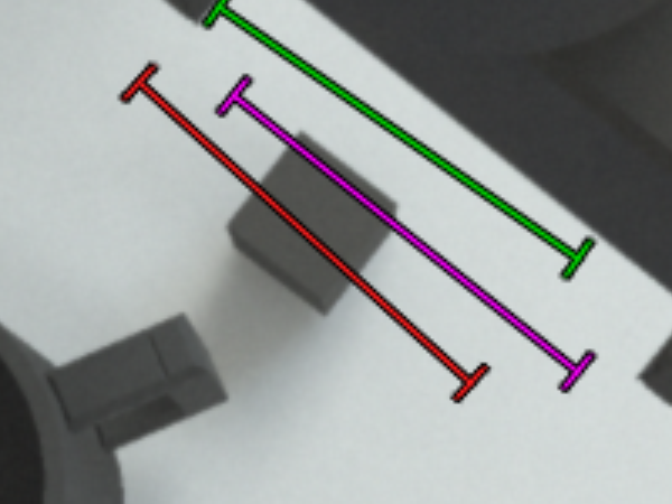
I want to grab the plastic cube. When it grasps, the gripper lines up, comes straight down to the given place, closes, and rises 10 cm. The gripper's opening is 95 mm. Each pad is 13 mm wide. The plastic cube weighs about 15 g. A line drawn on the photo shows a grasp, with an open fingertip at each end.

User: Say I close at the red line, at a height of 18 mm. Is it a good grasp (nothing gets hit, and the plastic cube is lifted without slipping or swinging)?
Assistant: Yes
